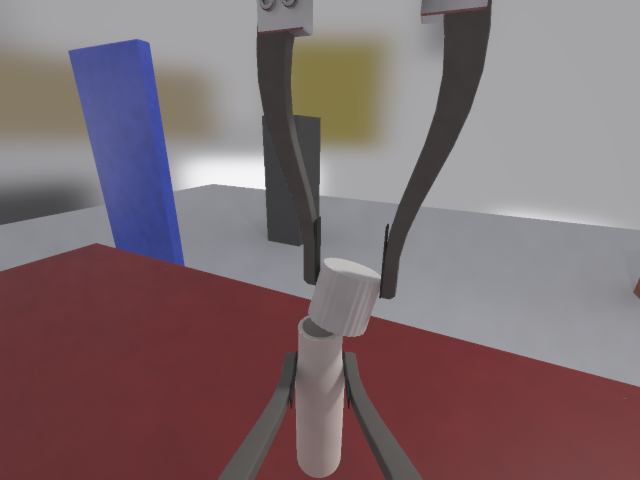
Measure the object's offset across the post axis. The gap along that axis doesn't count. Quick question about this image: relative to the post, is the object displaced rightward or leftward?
It's displaced rightward.

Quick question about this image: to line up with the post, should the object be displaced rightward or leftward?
It should be displaced leftward.

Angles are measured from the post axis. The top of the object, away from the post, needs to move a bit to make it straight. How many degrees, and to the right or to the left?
15° to the left

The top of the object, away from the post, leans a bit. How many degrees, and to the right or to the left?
15° to the right

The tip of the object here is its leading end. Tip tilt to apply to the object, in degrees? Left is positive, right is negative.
-15°

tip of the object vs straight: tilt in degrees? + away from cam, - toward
-9°

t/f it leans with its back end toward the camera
false

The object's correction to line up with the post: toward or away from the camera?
Away
